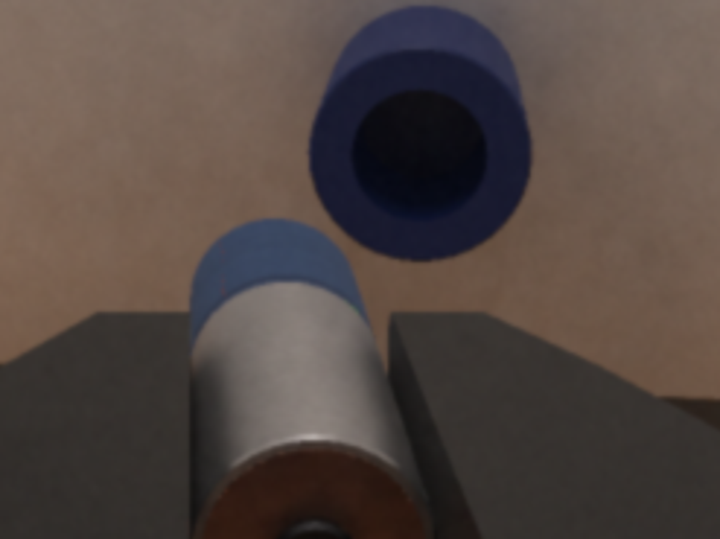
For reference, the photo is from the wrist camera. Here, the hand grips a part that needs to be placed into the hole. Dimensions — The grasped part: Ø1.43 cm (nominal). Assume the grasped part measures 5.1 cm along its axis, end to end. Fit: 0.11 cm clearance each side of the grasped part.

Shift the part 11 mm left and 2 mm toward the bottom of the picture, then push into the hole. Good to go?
No. That move goes the wrong way. Swing the part's back end 8° left, pivoting on its tip. Move the part 11 mm right and 2 mm toward the bottom of the picture. Then slide it straight in.
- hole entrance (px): (419, 155)
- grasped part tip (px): (273, 298)
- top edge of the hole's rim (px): (421, 89)
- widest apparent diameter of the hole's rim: 136 px
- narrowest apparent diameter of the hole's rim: 131 px
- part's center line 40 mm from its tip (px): (302, 485)
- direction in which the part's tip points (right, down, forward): [0.00, -0.23, 0.97]
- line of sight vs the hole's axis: 13°
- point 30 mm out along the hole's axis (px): (414, 217)
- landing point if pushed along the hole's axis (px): (327, 136)
